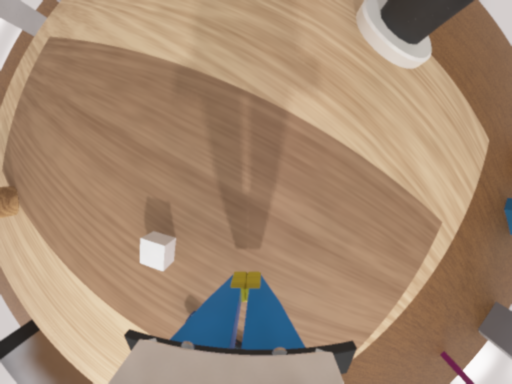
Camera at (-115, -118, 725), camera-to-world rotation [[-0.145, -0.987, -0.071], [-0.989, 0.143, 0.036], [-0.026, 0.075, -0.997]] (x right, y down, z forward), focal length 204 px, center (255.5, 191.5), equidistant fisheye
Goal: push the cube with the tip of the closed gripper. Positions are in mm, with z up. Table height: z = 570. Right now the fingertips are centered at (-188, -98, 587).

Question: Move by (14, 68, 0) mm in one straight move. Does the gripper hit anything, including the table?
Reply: Yes

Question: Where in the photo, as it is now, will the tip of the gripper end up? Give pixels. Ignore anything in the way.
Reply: (161, 267)

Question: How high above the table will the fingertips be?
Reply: 17 mm
